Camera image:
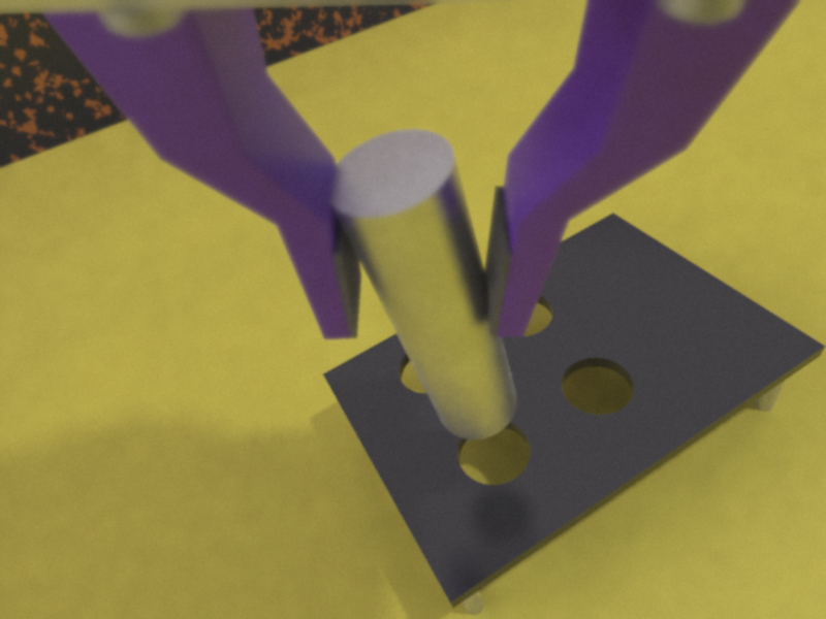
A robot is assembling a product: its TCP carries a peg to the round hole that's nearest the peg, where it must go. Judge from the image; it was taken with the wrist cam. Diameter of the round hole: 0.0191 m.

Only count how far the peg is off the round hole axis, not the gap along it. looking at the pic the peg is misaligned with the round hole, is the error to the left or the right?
to the left
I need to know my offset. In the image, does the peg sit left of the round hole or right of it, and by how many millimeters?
Left of it, 1.5 mm
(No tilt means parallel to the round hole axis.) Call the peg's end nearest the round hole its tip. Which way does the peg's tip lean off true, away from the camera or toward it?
Away
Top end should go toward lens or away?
away
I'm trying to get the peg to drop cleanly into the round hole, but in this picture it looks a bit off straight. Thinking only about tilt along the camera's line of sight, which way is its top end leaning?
Toward the camera
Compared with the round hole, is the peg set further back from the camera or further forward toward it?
Further forward
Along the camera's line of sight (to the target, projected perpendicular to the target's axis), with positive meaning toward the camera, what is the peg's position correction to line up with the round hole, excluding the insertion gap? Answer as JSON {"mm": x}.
{"mm": -4.3}
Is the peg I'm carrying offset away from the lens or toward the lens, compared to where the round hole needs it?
It's offset toward the lens.
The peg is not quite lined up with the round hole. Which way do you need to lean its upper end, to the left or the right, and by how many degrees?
To the right, 4°
